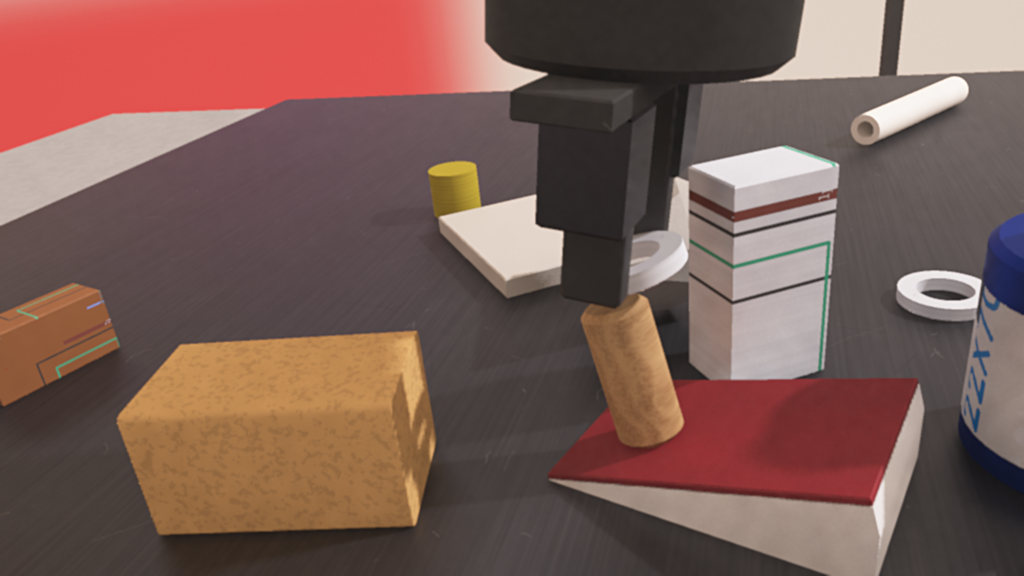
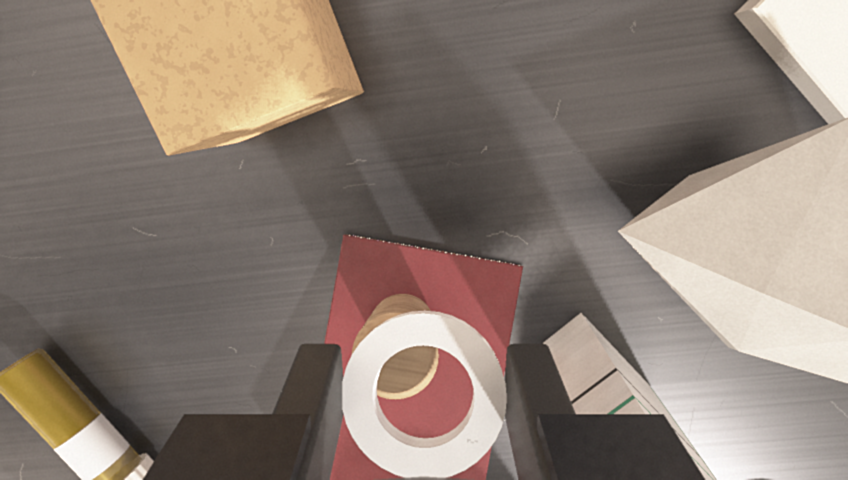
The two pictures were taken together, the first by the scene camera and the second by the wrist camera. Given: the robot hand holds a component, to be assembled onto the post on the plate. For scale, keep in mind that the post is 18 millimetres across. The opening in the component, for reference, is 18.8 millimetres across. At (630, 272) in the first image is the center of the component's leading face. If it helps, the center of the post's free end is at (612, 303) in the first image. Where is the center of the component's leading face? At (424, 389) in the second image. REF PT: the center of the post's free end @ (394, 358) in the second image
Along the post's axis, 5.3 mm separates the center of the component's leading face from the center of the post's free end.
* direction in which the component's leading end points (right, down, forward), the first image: [0.36, 0.88, 0.30]
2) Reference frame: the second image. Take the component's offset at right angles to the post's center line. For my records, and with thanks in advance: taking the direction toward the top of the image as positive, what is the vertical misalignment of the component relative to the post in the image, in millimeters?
-5 mm
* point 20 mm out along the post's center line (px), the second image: (387, 387)
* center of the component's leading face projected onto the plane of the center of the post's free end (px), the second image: (424, 381)
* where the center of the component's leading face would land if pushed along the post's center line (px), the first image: (636, 291)
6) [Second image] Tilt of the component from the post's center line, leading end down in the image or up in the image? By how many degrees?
1° down
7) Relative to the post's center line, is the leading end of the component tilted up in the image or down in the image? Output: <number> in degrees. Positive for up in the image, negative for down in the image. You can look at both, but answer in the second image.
-1
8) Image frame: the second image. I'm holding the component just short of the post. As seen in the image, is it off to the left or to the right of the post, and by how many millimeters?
To the right, 6 mm
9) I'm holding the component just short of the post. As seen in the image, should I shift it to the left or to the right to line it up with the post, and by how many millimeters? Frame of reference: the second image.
To the left, 6 mm
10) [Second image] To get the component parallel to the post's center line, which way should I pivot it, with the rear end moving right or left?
right
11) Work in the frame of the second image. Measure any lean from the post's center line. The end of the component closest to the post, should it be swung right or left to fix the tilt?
It should be swung left.
